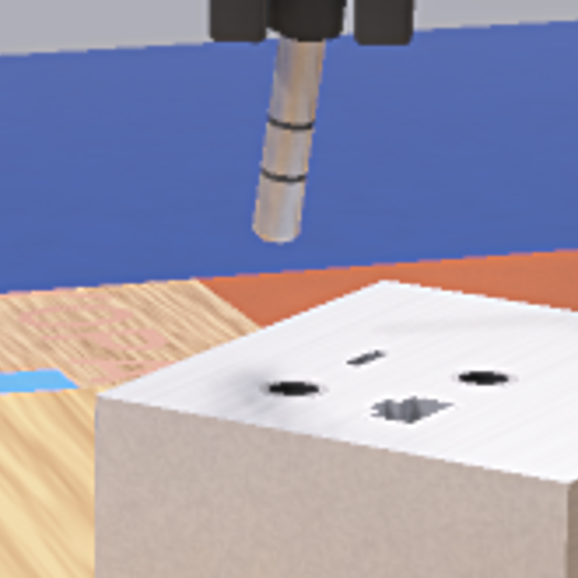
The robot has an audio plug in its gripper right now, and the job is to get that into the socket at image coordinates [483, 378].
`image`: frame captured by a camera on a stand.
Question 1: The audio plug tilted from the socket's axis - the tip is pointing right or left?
Left
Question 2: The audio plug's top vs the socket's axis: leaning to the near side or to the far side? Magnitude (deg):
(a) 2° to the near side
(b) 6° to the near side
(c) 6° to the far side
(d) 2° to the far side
b
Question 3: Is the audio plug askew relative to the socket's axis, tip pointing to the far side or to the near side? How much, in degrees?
Far side, 6°
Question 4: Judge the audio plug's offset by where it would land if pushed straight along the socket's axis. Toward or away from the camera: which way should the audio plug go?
Toward the camera
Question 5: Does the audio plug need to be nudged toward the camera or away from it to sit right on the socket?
Toward it
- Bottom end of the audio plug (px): [274, 236]
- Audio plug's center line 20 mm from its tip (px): [293, 98]
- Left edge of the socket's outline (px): [458, 378]
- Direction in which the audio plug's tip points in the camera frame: [-0.12, 0.89, 0.43]
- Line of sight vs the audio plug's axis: 70°
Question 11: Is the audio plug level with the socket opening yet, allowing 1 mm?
No
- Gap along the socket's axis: 15 mm
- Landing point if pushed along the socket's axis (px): [273, 341]
